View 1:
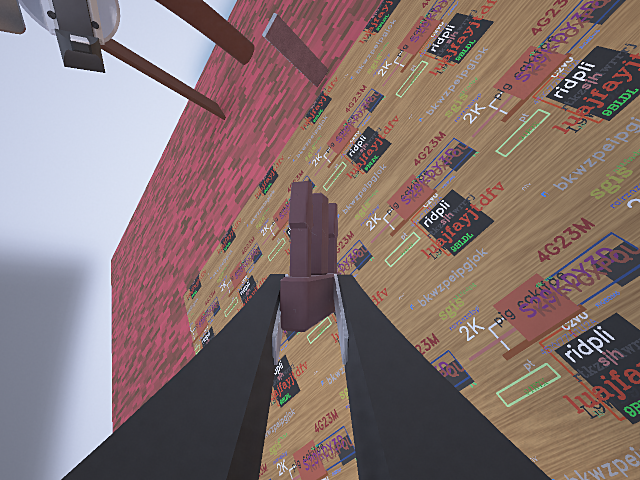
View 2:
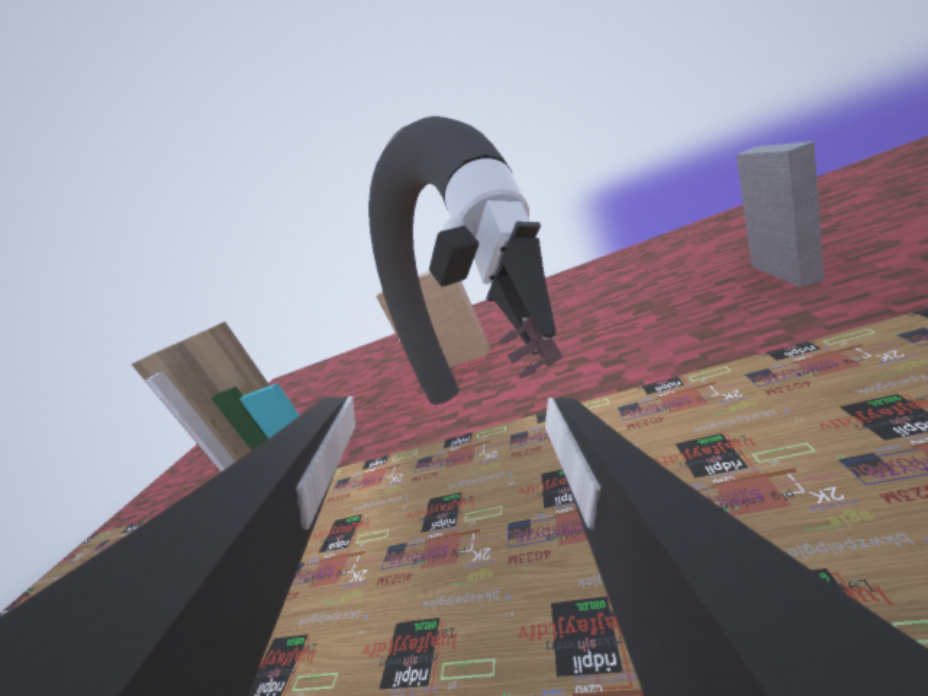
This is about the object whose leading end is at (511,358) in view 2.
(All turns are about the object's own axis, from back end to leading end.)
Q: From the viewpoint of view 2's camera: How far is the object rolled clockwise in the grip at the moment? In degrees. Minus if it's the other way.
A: 21

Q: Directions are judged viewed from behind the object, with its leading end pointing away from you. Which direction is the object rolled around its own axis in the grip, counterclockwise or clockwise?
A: counterclockwise

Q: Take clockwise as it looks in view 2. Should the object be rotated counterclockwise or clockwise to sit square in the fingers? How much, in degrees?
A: 21° counterclockwise
